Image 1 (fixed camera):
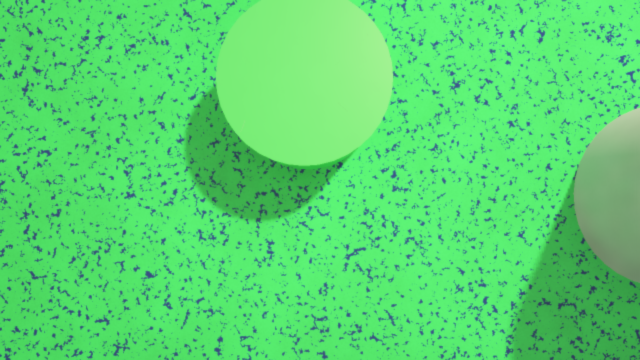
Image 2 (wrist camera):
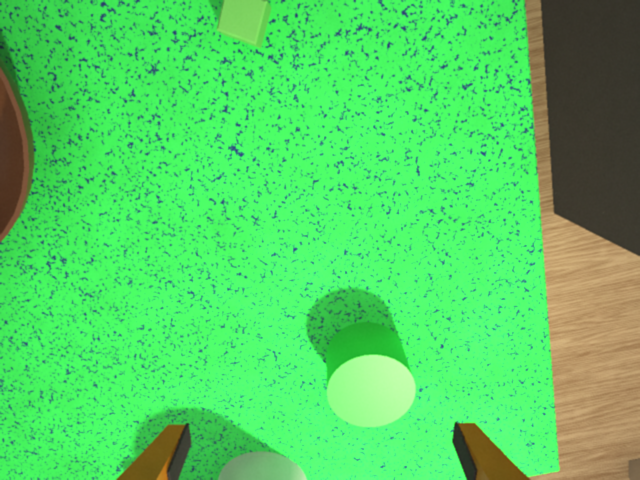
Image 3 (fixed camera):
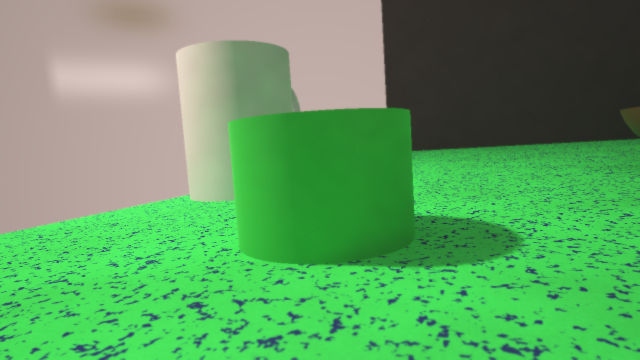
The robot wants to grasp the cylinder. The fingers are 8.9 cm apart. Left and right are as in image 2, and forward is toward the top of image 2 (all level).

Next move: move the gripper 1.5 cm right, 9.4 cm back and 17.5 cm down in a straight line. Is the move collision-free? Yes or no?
No
